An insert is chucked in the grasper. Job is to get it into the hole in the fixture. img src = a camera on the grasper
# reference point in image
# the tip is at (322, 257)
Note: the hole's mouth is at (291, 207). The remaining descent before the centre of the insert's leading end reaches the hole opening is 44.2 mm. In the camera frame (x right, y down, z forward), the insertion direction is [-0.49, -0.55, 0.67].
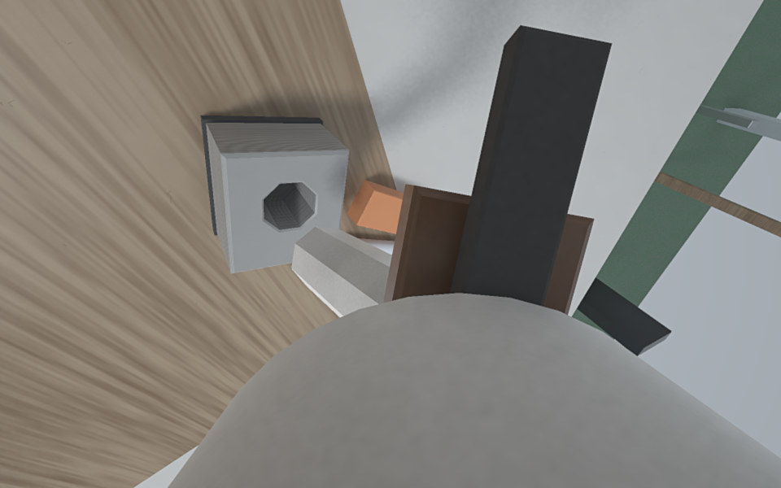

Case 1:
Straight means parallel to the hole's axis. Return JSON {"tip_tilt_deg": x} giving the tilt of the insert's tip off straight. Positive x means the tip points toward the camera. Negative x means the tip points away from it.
{"tip_tilt_deg": -17}

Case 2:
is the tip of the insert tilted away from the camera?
yes

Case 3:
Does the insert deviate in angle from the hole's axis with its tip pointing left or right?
left

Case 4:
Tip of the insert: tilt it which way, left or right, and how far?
10° to the right

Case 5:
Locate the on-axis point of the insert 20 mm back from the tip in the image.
(341, 270)

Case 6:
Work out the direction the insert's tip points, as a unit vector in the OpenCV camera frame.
[-0.53, -0.24, 0.81]

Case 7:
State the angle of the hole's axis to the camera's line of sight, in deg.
34

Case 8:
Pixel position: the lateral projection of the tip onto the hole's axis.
(322, 256)

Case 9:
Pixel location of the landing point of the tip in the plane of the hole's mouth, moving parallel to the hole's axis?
(290, 207)
